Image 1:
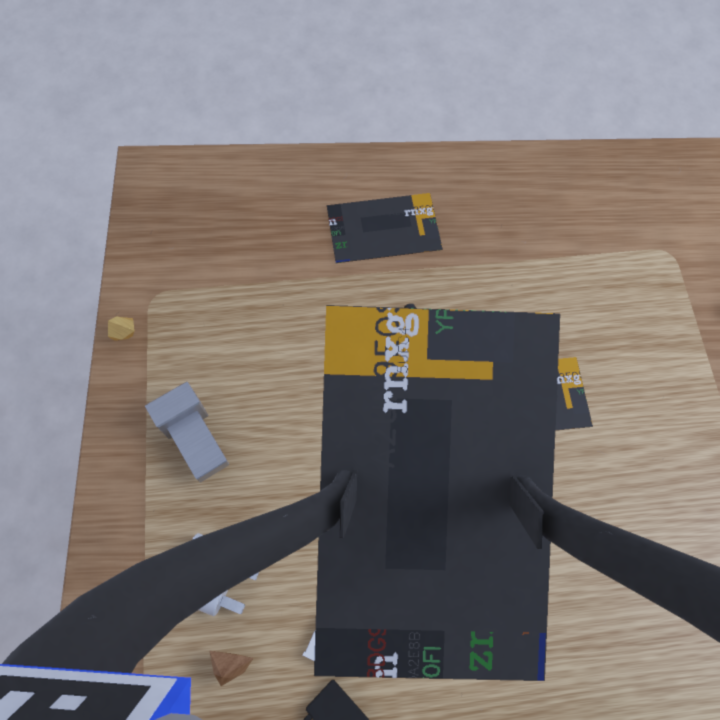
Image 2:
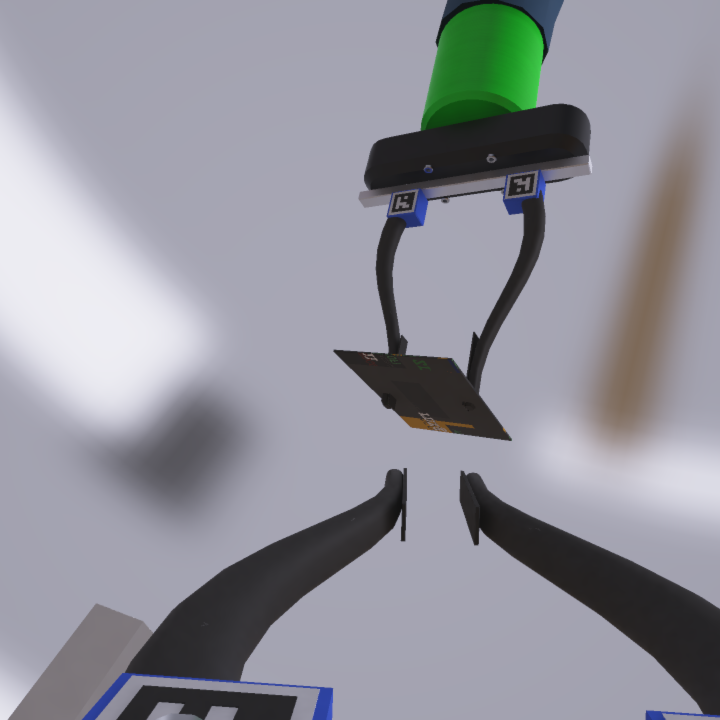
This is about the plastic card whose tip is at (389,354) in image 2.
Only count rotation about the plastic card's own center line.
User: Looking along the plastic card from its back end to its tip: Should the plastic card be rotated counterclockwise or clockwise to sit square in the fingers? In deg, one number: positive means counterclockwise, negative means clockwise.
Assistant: -5.6

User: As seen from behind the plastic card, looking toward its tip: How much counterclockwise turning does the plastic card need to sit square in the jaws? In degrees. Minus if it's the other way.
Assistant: -5.6

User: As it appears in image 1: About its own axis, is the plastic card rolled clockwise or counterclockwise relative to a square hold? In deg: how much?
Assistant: 5.6° counterclockwise

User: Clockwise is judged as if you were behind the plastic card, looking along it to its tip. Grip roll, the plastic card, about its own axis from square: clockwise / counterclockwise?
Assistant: Counterclockwise
